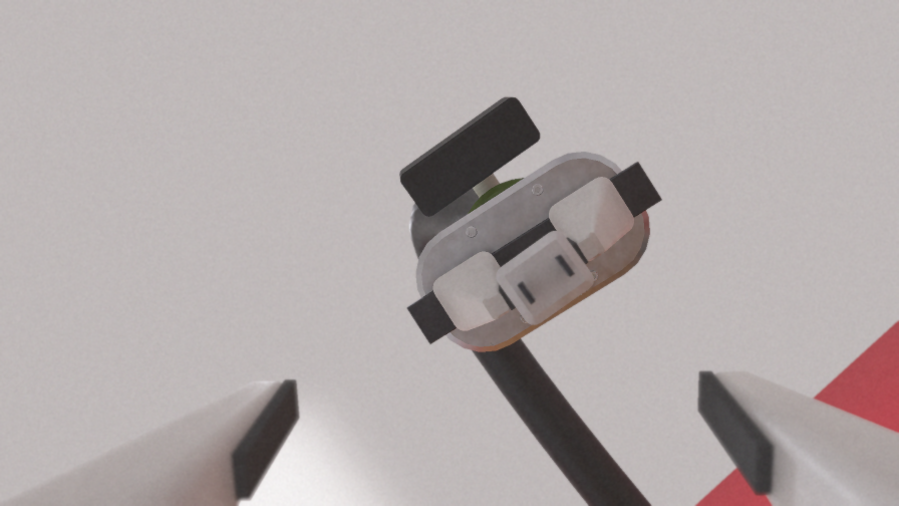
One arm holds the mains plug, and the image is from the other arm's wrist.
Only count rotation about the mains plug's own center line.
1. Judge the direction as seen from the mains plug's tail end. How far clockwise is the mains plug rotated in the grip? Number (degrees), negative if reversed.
+3
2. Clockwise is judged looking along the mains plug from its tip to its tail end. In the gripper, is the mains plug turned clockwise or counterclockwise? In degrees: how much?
Counterclockwise, 3°
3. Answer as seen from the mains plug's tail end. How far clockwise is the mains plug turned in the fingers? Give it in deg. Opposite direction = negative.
+3
